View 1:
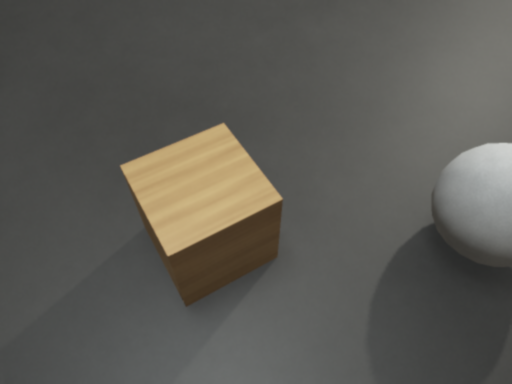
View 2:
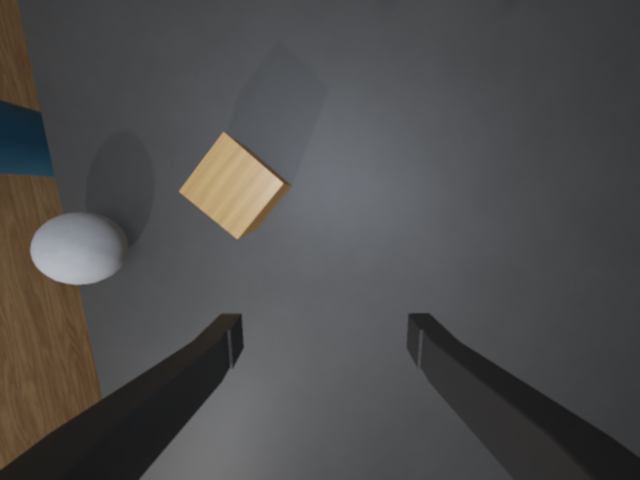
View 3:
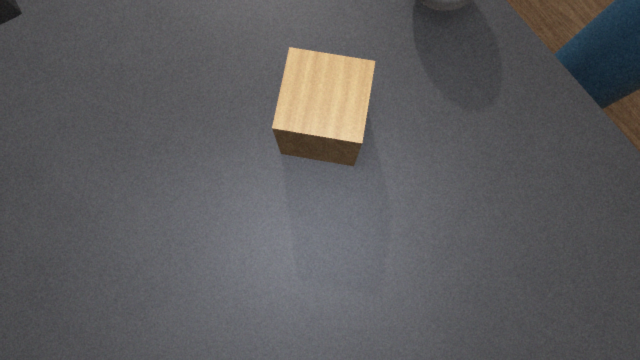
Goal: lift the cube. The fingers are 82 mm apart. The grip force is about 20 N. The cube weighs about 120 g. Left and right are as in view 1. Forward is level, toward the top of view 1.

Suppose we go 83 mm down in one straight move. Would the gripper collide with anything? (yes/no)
no
